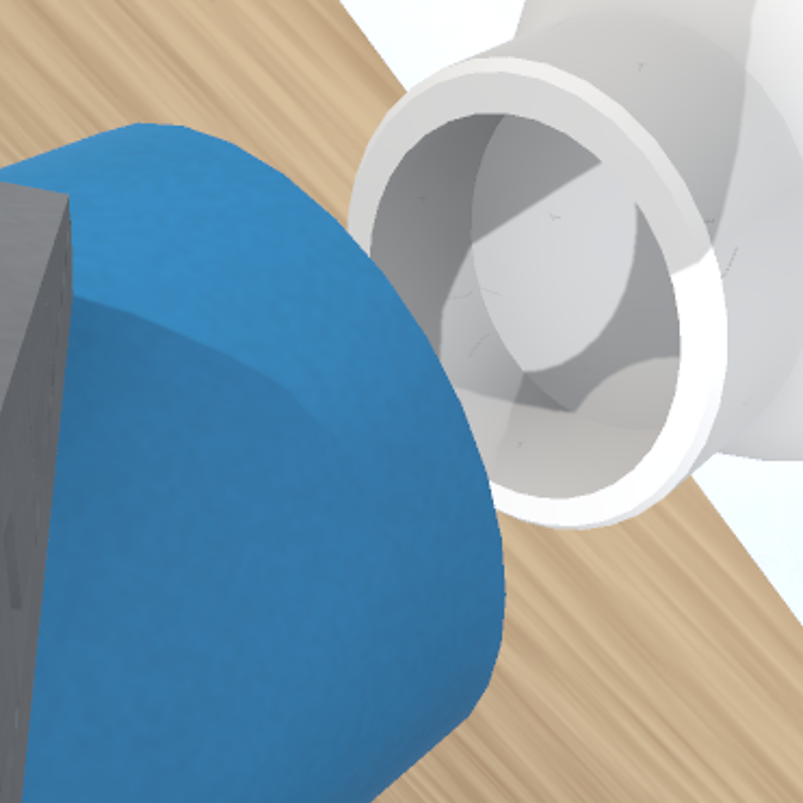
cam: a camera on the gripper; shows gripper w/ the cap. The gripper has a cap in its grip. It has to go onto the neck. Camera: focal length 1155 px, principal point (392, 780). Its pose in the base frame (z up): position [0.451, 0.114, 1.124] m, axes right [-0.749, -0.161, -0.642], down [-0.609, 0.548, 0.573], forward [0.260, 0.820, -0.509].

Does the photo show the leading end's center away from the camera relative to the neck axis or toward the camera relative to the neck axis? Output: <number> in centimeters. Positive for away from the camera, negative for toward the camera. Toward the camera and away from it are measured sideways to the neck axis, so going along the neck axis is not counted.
-0.1
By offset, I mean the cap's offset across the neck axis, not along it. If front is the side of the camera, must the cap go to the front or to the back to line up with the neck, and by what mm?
To the back, 1 mm.
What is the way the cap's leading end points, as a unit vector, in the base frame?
[-0.01, 0.01, -1.00]
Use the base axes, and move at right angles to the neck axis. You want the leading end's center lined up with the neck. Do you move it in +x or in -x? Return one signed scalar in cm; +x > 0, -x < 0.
0.0
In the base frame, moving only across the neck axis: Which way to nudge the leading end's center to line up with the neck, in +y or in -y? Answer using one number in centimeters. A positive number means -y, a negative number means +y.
-0.1
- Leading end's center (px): (247, 482)
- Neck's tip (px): (512, 324)
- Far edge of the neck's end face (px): (387, 402)
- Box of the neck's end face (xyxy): [347, 72, 712, 525]
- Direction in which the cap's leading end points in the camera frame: [0.65, -0.56, 0.51]
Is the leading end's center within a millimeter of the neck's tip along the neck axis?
No
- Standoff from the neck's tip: 3.0 cm
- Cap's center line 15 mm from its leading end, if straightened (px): (66, 595)
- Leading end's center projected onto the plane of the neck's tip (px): (518, 313)
